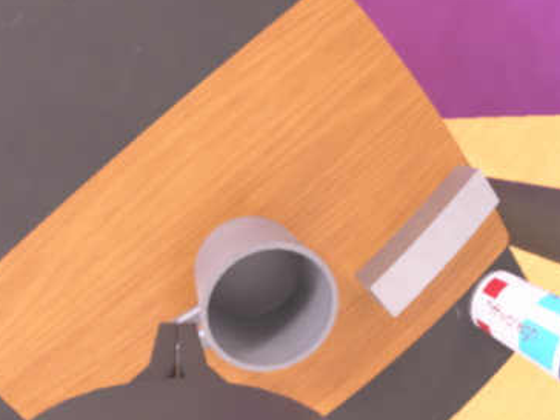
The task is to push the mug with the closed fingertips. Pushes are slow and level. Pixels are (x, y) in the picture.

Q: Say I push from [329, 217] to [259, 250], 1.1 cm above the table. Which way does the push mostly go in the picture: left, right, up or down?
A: left

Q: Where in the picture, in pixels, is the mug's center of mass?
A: [249, 289]

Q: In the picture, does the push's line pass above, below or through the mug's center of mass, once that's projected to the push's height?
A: Above it

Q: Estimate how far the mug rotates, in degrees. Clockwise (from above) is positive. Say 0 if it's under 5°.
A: -21
